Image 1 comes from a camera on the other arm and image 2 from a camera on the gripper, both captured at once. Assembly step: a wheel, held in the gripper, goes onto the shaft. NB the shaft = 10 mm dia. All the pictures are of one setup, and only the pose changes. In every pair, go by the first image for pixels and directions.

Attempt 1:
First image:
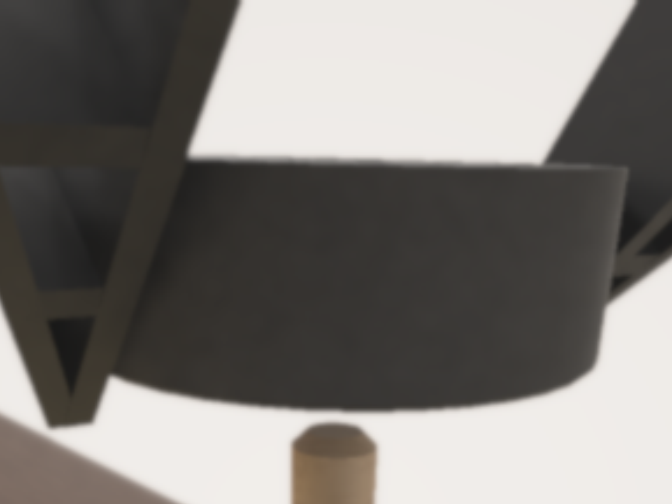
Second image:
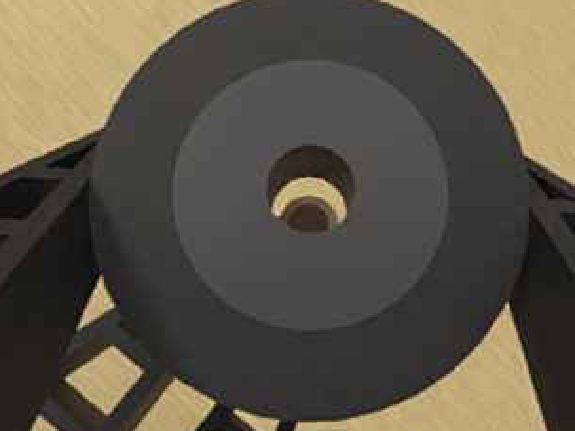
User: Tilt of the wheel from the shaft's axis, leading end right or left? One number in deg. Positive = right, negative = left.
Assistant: 0
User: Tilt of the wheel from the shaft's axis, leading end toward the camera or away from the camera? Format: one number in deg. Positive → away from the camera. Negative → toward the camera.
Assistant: 0
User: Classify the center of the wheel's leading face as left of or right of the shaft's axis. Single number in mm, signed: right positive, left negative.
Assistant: 0
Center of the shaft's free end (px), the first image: [334, 429]
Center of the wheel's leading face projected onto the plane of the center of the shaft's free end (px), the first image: [334, 429]
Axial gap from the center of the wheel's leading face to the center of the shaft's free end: 9 mm

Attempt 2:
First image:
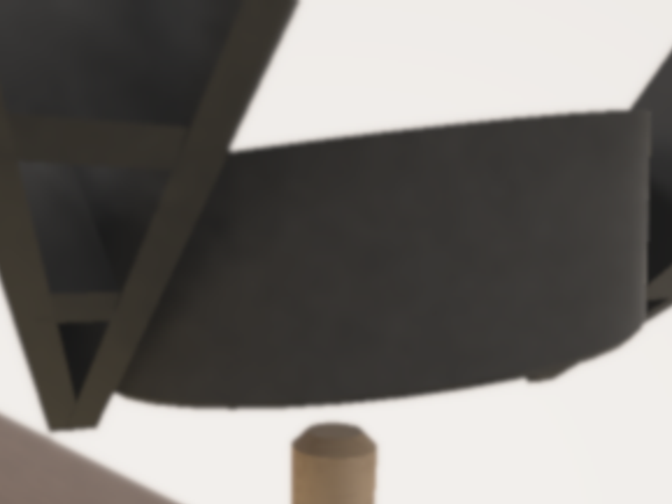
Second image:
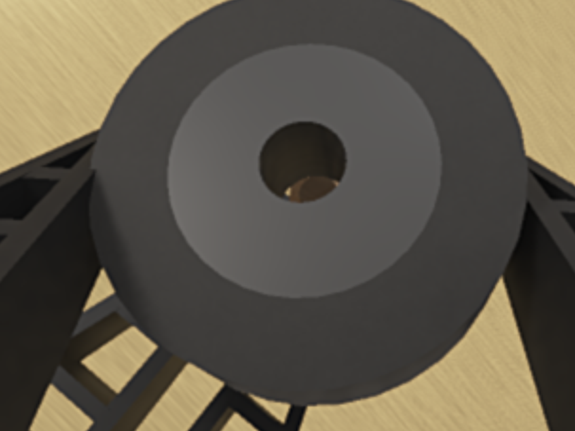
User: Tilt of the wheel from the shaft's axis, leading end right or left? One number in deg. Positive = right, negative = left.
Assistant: 8
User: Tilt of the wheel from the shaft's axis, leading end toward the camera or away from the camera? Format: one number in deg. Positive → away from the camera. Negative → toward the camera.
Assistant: -2
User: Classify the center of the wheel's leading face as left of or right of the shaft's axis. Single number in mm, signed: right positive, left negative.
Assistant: 3
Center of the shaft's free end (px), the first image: [334, 429]
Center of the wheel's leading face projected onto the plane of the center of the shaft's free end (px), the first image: [361, 441]
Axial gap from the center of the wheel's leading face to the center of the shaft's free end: 10 mm

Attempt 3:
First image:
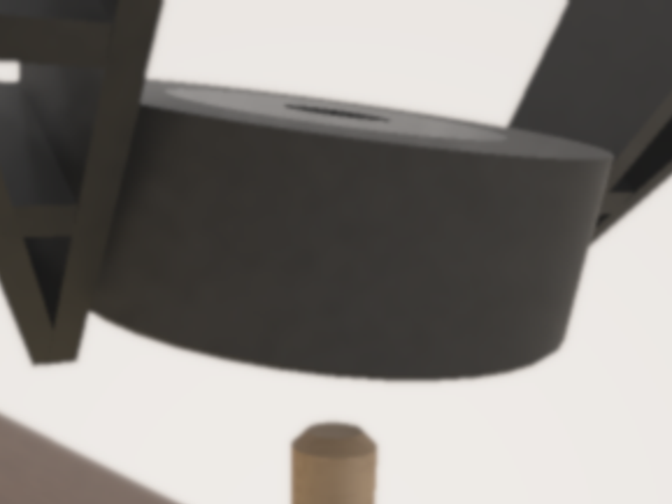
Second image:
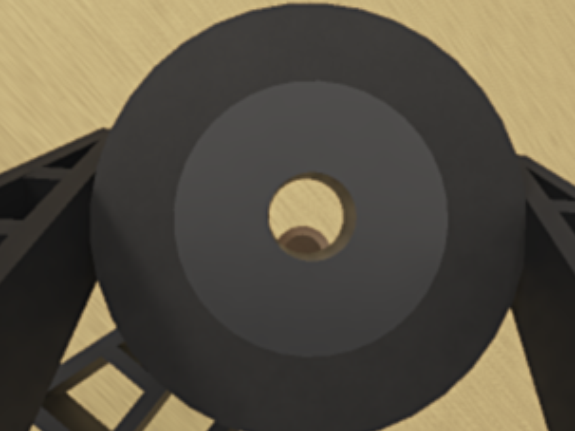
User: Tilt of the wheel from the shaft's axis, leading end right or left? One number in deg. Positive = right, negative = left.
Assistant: -6
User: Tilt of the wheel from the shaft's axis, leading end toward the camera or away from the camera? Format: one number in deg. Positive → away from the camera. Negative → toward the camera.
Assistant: 5
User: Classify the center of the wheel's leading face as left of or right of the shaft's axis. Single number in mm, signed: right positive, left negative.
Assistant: -2
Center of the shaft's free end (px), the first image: [334, 429]
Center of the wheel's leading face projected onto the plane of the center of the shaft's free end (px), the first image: [313, 419]
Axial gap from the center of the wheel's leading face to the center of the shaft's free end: 14 mm
